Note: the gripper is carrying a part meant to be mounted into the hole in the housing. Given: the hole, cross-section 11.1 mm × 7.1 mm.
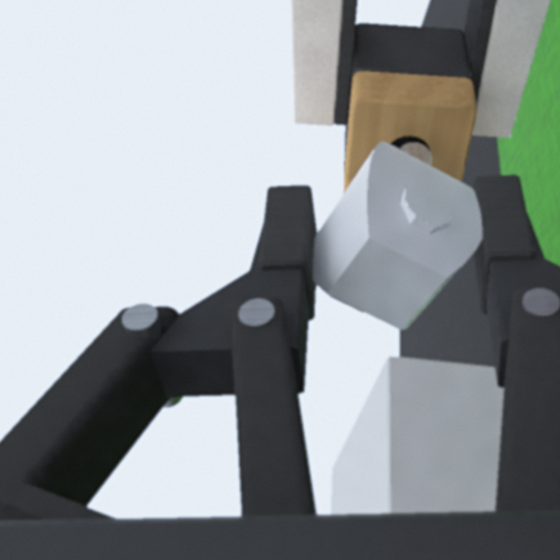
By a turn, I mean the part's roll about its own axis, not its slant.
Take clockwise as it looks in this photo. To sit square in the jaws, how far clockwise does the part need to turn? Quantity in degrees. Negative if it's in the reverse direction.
-31

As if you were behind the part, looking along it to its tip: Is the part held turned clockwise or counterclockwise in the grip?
Clockwise

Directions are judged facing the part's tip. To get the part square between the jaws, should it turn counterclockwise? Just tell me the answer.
No
